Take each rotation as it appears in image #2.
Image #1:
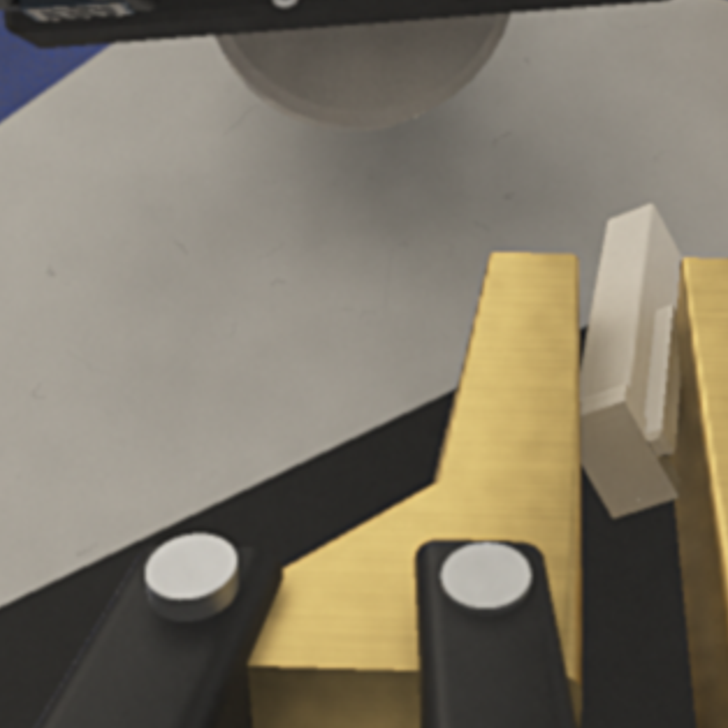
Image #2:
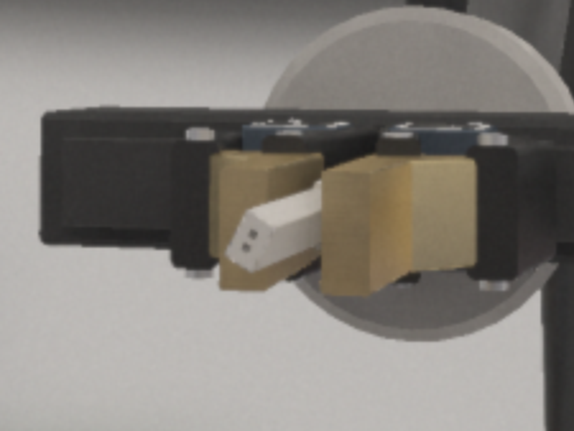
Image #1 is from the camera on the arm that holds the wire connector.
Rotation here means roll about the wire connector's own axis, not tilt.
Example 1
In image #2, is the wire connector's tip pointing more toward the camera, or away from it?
toward
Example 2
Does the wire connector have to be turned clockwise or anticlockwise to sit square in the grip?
anticlockwise
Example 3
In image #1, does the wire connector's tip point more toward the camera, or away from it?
away
